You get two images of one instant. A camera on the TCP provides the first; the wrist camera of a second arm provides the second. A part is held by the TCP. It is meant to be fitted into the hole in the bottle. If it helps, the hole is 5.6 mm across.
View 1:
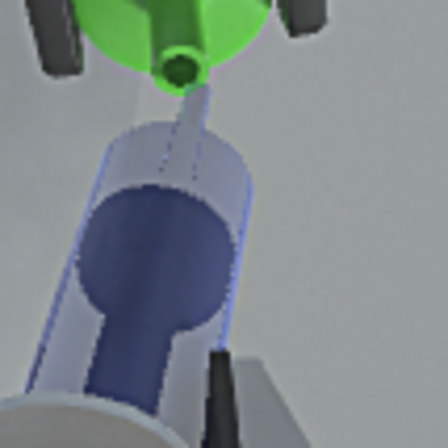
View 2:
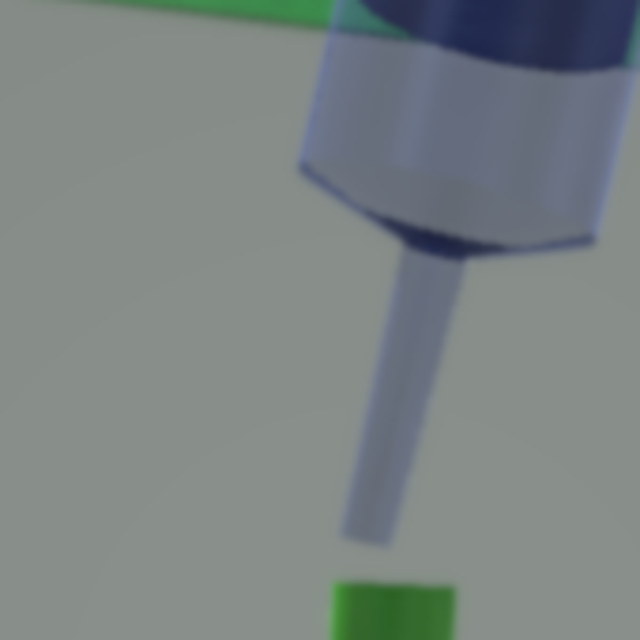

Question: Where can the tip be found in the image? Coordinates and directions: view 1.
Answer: [198, 92]
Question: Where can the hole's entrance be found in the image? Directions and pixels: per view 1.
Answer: [180, 71]
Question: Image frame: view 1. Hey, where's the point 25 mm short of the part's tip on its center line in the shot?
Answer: [172, 195]
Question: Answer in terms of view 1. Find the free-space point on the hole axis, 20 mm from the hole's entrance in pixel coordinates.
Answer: [188, 151]
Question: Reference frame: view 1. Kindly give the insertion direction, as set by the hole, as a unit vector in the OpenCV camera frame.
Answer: [0.00, -0.58, 0.82]
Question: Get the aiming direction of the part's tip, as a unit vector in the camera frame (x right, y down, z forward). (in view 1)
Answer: [0.20, -0.56, 0.80]
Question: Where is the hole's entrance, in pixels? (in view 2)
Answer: [394, 583]
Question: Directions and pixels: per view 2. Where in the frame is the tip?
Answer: [365, 543]
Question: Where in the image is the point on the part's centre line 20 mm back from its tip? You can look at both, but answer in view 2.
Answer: [435, 254]
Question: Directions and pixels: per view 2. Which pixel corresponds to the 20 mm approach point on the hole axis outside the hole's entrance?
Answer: [408, 284]
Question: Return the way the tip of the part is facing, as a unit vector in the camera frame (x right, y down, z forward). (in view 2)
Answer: [-0.24, 0.97, 0.10]
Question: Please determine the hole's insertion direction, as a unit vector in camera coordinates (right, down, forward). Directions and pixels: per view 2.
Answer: [-0.04, 1.00, 0.06]
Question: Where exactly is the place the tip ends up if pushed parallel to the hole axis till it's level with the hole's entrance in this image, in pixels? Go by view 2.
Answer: [363, 582]
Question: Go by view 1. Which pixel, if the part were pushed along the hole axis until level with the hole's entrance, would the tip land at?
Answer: [197, 82]
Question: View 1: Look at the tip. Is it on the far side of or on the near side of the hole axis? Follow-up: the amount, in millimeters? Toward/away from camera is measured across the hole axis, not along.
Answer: 2.3 mm to the far side
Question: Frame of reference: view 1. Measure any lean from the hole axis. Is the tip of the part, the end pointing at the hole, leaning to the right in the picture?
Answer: Yes
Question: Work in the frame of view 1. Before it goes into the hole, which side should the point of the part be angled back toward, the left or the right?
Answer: It should be angled back toward the left.
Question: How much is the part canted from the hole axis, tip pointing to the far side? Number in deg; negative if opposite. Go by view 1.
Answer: +2
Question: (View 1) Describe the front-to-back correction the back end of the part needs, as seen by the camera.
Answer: Leaning away from the camera
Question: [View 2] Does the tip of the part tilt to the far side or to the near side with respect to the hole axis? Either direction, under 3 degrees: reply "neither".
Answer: neither
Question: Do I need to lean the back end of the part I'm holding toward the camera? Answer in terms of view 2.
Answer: No.
